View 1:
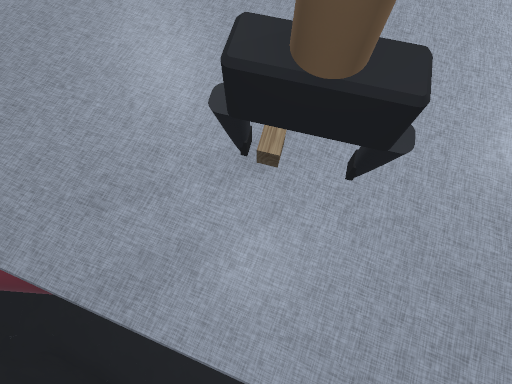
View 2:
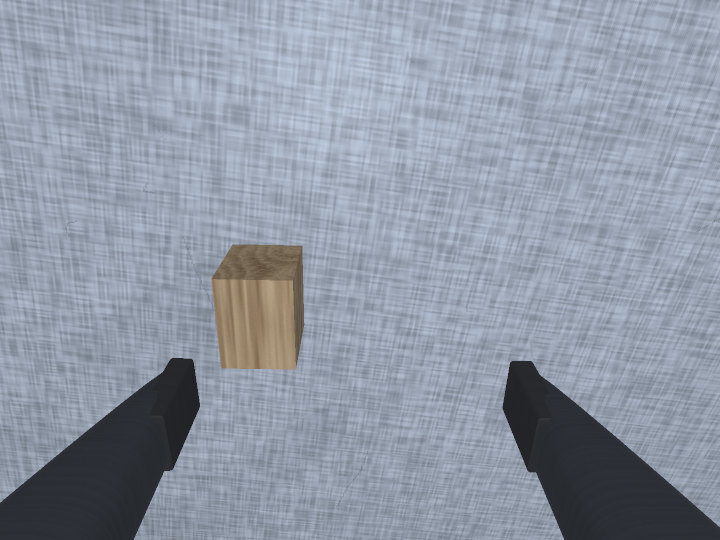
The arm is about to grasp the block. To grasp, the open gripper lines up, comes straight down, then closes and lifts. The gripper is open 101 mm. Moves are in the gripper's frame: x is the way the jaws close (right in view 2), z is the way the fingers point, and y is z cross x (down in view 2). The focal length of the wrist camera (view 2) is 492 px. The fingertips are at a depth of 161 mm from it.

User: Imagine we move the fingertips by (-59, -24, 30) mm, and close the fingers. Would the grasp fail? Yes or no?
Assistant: No

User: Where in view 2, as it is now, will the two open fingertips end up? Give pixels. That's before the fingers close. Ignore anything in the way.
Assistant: (50, 275) and (330, 278)
